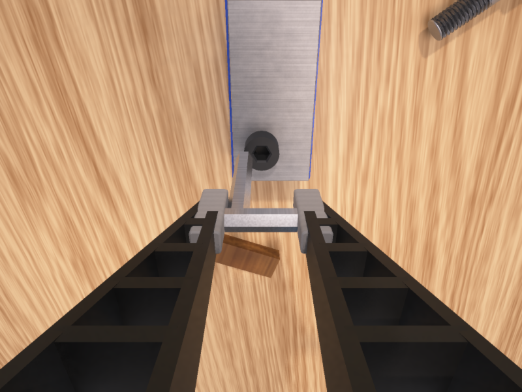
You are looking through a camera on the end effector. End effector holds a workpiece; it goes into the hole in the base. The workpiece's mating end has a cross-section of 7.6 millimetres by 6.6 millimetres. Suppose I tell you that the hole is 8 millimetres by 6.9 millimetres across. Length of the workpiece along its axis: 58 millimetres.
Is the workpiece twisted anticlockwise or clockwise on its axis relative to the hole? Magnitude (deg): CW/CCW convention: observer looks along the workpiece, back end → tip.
0°
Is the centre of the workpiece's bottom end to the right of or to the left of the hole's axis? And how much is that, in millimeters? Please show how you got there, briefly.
Tip at (244, 158), hole at (261, 154)
Gap along the axis ≈ 6.1 mm
Pushed straight in, it lands at (245, 153)
Its miss has a component of 16.7 px to the left
Scale that way ≈ 2.12 px/mm
Offset = 16.7 / 2.12 = 7.9 mm
=> 7.9 mm left
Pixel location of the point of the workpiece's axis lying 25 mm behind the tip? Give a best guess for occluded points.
(241, 181)
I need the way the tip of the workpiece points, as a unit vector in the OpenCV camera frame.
[0.00, -0.46, 0.89]
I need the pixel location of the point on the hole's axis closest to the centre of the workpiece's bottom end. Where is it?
(261, 159)
